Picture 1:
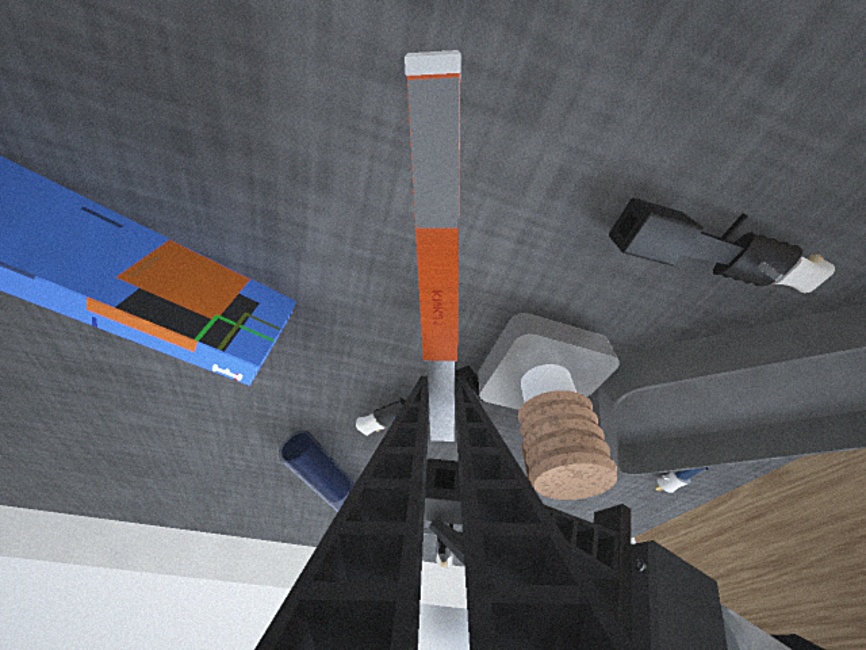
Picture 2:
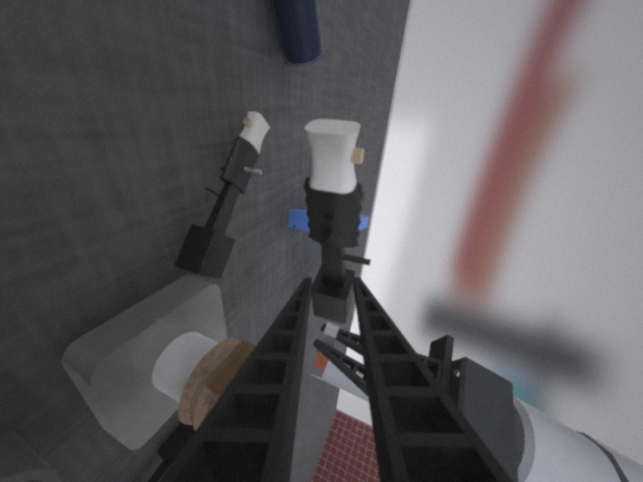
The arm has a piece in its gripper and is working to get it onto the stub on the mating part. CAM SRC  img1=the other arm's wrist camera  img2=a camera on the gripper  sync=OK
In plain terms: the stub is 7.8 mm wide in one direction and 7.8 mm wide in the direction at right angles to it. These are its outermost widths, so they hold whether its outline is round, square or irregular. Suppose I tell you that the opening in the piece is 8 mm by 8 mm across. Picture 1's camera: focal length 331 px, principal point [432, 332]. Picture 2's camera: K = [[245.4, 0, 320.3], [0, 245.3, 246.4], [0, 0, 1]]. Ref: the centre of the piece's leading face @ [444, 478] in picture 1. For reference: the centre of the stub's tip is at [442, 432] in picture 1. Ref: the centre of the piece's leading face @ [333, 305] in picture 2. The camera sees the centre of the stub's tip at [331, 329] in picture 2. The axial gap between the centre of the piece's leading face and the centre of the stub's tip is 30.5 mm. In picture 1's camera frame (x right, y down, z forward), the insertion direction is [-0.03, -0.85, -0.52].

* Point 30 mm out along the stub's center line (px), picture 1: [444, 484]
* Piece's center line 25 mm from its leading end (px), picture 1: [444, 505]
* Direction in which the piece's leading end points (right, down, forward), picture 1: [-0.03, -0.77, -0.64]
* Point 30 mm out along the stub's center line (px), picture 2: [338, 308]
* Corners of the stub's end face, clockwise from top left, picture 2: [327, 321], [339, 326], [335, 338], [323, 333]
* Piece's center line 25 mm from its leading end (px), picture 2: [333, 276]
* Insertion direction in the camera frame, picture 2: [-0.09, 0.64, 0.76]
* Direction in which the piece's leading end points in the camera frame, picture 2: [0.04, 0.69, 0.72]
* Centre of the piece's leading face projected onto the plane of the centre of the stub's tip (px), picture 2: [327, 328]
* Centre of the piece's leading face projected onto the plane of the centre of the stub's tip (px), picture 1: [443, 426]
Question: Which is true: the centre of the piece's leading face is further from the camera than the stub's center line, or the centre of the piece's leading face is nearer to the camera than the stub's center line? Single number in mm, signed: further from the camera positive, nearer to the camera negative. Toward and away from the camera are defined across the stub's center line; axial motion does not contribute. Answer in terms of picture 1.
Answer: 3
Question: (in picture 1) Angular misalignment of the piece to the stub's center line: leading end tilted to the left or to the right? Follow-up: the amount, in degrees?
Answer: 0°
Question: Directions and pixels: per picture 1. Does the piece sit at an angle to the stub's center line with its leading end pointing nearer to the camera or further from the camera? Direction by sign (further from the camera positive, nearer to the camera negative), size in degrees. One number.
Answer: -8
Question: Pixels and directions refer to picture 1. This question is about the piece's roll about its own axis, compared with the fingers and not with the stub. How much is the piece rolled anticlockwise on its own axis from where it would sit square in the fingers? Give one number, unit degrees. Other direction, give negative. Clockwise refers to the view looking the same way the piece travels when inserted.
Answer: -18
